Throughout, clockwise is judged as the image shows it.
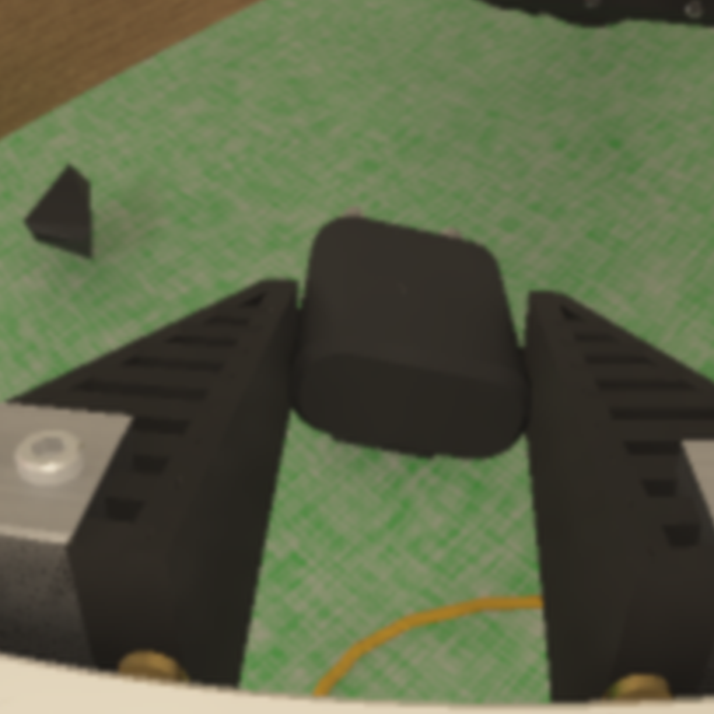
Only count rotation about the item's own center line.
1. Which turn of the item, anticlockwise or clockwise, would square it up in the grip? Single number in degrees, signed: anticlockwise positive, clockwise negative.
12

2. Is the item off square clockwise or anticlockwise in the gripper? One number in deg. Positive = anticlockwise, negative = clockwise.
-12
